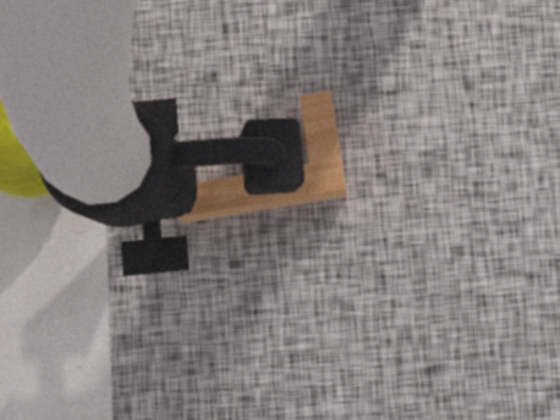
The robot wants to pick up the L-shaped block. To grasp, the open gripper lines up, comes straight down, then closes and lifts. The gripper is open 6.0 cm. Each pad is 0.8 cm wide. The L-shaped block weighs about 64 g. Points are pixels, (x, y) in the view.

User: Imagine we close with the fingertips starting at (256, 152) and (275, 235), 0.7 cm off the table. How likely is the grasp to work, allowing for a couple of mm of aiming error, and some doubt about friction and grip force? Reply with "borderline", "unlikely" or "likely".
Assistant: likely
